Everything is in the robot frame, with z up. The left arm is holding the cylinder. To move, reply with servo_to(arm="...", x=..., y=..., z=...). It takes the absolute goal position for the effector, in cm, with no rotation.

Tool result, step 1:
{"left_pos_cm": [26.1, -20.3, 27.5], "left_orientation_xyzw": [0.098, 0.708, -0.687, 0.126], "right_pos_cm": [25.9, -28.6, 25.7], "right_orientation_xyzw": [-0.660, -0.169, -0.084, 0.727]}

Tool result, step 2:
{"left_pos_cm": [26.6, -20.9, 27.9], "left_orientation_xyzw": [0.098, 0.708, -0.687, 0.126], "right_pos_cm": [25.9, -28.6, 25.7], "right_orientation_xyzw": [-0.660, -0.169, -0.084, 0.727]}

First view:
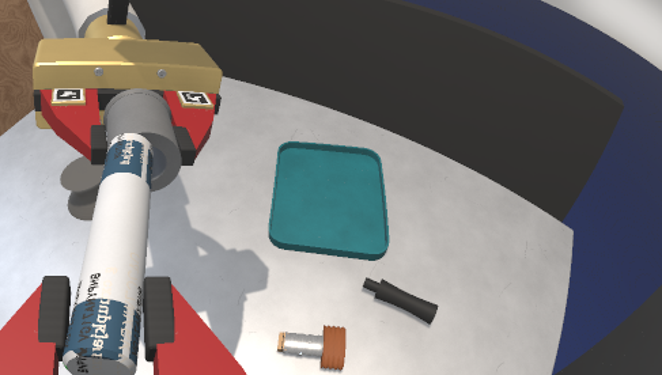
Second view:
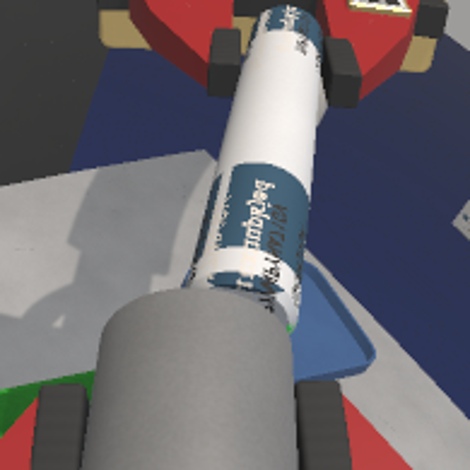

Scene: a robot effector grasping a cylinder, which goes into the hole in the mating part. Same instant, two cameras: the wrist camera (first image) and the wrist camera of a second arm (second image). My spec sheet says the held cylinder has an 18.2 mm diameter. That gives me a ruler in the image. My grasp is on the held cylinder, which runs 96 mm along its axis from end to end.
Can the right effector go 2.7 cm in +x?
servo_to(arm="right", x=28.6, y=-28.6, z=25.7)

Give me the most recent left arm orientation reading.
[0.098, 0.708, -0.687, 0.126]

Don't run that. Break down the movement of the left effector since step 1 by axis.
[0.5, -0.6, 0.4]
